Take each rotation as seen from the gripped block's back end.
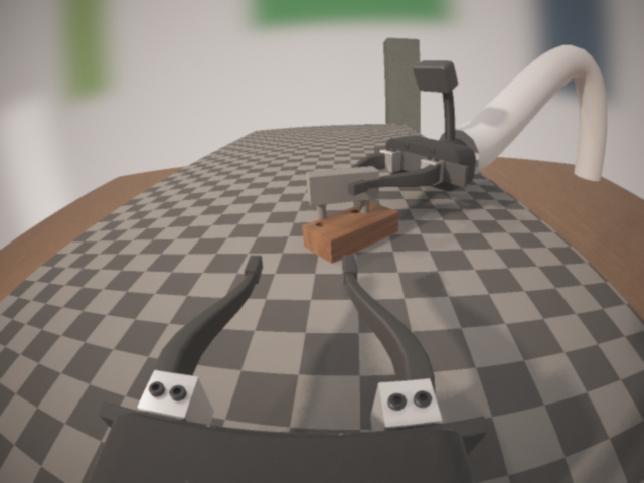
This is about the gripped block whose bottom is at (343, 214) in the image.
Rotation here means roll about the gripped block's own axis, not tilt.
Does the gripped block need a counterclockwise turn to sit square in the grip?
Yes
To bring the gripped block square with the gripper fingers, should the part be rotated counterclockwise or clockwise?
Counterclockwise
